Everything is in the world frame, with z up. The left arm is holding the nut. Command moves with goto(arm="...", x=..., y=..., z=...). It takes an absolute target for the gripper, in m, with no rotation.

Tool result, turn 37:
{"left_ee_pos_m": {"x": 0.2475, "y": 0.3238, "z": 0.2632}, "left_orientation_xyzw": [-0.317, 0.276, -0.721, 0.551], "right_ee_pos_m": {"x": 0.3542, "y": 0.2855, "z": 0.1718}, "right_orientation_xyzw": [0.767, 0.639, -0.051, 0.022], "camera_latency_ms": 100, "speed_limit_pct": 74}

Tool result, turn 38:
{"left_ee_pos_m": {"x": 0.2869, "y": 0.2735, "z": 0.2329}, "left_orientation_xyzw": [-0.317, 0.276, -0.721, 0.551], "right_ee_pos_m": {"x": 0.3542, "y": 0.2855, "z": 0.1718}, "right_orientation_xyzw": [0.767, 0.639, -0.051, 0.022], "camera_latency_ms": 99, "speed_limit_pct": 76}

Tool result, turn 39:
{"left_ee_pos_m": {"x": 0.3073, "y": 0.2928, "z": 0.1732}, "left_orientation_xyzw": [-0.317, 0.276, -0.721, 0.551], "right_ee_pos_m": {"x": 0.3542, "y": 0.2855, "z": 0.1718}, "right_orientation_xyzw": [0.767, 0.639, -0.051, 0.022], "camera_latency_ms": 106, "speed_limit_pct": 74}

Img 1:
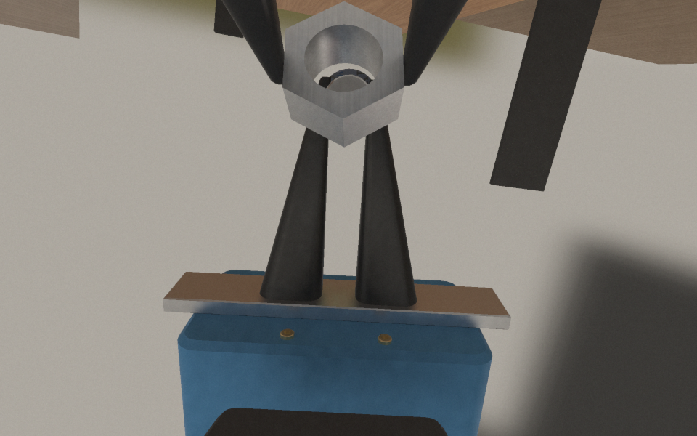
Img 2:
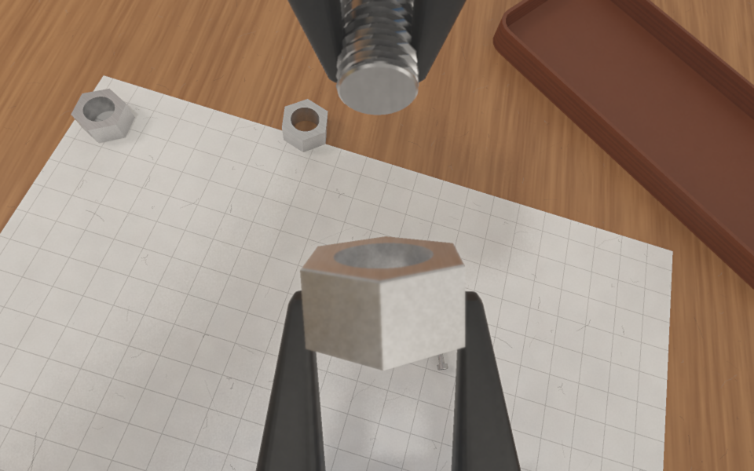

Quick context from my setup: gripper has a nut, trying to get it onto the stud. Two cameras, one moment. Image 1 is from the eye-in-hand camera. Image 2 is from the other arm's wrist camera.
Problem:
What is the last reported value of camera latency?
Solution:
106 ms
